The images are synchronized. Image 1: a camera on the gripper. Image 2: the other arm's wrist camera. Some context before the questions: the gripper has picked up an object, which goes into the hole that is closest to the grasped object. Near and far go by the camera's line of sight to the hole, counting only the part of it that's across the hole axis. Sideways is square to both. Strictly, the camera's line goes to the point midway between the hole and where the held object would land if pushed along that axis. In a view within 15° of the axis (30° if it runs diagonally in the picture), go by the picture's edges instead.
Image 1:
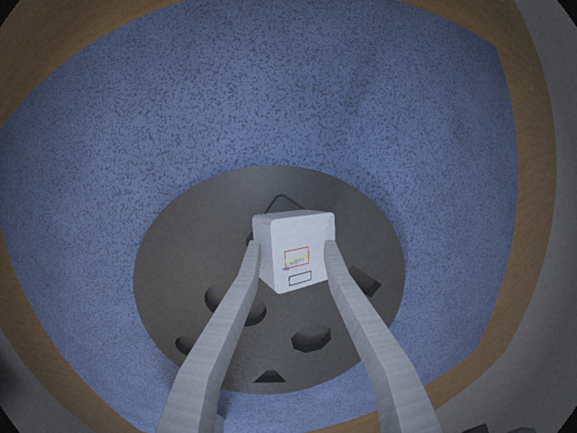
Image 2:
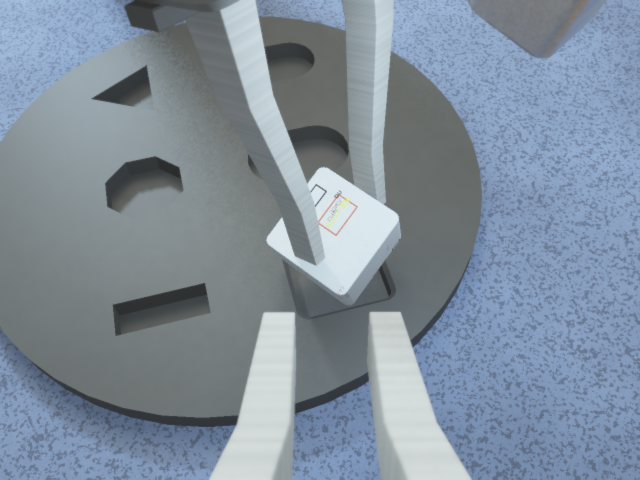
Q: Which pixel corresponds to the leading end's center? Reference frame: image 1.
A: [283, 242]
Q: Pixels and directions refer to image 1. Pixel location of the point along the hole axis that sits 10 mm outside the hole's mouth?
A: [289, 240]
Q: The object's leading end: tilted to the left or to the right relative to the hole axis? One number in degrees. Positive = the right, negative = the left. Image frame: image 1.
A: -21
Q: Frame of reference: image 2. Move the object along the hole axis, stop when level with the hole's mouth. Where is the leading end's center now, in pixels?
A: [340, 259]
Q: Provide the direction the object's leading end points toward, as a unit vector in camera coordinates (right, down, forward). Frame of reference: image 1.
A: [-0.48, -0.09, 0.87]
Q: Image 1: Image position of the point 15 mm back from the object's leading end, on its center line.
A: [295, 247]
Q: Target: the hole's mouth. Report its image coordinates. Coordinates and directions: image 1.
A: [287, 235]
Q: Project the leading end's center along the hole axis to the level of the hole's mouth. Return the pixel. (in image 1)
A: [281, 236]
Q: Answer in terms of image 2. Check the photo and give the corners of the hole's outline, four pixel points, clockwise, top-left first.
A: [281, 241], [366, 221], [393, 294], [302, 317]
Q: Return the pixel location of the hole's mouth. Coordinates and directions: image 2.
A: [335, 266]
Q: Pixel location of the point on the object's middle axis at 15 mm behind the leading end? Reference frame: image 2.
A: [335, 237]
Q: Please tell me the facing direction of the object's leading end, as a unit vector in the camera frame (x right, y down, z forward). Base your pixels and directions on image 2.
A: [0.16, 0.24, 0.96]
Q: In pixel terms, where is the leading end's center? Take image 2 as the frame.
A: [340, 245]
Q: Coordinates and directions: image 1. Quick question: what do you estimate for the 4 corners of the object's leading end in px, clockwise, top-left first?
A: [251, 215], [307, 209], [309, 264], [257, 277]
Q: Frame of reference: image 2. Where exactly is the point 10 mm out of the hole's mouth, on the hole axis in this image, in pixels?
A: [335, 254]
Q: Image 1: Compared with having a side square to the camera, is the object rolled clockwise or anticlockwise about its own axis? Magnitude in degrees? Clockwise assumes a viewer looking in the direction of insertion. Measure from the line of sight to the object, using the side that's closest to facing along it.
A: anticlockwise, 30°
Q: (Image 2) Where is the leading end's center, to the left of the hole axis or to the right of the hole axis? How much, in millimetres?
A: right, 2.1 mm
